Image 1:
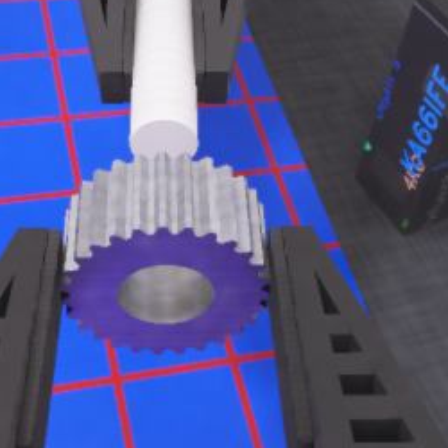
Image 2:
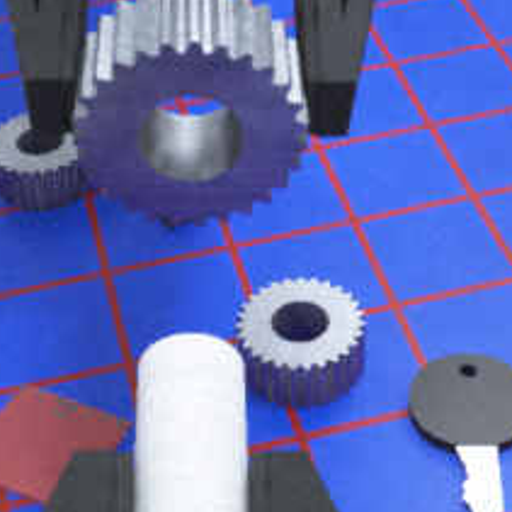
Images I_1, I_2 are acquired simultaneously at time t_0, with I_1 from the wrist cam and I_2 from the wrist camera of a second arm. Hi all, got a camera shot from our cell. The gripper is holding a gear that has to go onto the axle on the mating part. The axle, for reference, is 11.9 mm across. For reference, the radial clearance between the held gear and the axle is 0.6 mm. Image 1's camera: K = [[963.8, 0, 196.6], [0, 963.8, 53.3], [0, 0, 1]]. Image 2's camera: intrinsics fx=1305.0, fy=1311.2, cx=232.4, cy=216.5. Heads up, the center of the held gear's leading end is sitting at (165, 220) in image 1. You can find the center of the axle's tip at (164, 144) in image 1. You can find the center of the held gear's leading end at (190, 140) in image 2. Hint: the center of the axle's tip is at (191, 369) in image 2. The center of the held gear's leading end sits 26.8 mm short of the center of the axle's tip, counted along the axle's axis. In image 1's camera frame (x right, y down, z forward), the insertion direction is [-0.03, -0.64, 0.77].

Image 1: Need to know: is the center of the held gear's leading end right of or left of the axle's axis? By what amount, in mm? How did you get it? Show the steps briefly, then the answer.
Leading end at (165, 220), axle at (164, 144)
Gap along the axis ≈ 26.8 mm
Pushed straight on, it lands at (165, 96)
Its miss has a component of 1.0 px right
Scale that way ≈ 5.84 px/mm
Offset = 1.0 / 5.84 = 0.2 mm
Answer: right, 0.2 mm
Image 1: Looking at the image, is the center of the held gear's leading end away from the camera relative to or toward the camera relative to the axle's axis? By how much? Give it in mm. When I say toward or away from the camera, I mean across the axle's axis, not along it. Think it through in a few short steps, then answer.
Image 1: leading end at (165, 220), axle at (164, 144)
Image 2: leading end at (190, 140), axle at (191, 369)
Let g be the gap along the axis, d the offset away from image 1's camera, and s the offset to the right in image 1
s ≈ 0.2 mm
In image 1 it looks 11.1 mm out along the axis: 0.71 g + 0.7 d = 11.1
In image 2 it looks 27.7 mm out along the axis: 0.75 g - 0.66 d = 27.7
Solving: g = 26.9 mm, d = -11.4 mm
Answer: toward, 11.4 mm
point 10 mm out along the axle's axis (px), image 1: (164, 187)
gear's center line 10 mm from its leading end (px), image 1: (165, 276)
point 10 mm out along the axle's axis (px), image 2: (191, 305)
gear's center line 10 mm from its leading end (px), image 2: (190, 90)
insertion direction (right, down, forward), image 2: [0.02, 0.67, -0.74]
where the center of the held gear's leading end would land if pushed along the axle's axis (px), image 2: (189, 298)
